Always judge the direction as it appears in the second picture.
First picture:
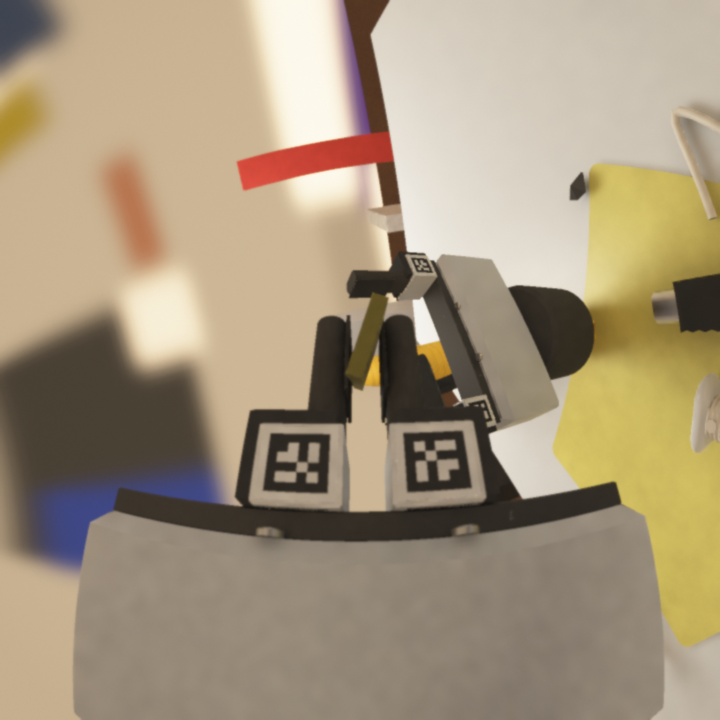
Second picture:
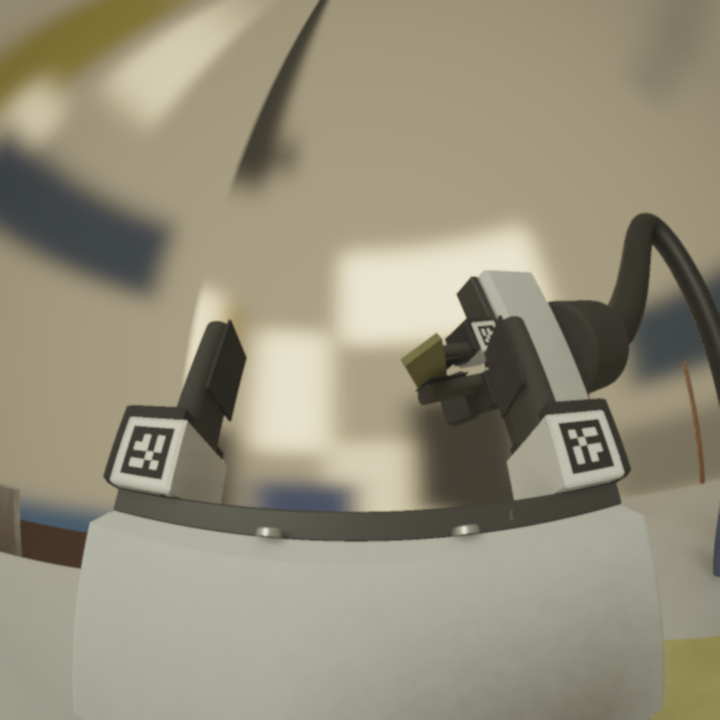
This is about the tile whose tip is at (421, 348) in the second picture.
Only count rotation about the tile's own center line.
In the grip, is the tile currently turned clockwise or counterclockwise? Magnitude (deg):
19 degrees counterclockwise
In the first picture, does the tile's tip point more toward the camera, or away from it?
Away
